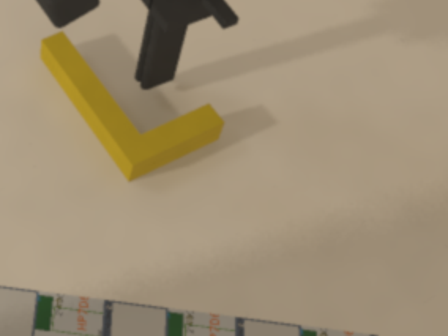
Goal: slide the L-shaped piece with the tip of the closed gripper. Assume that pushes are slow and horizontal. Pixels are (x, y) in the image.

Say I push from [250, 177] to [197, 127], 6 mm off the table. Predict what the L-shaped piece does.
It slides, and turns counterclockwise by about 10° (seen from above).
